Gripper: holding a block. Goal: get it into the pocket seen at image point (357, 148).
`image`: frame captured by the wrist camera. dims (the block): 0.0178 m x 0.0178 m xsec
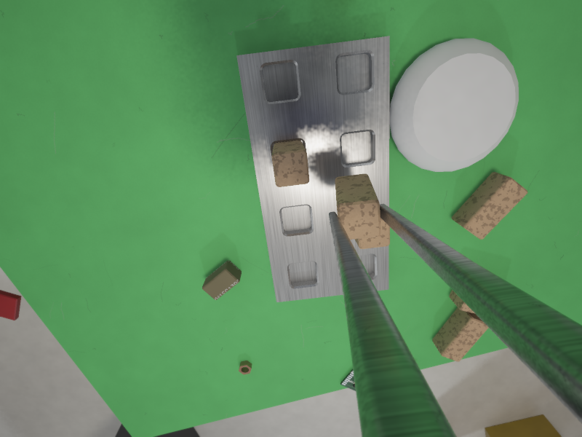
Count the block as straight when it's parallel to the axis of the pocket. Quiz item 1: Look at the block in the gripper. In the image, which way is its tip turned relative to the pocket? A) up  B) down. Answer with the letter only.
A
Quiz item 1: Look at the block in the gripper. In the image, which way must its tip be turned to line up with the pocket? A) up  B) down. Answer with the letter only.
B
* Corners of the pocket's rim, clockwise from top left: (341, 134), (373, 130), (373, 162), (343, 166)
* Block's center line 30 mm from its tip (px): (357, 212)
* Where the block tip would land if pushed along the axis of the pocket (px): (343, 178)
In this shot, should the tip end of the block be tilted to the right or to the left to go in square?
It should be tilted to the left.
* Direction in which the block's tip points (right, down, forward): [0.11, -0.42, 0.90]
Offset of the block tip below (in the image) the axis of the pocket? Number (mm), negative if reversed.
18.1
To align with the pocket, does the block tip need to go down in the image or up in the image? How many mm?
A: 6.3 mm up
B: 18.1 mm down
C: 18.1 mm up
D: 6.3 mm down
C
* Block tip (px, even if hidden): (352, 190)
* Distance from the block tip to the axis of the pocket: 19.7 mm
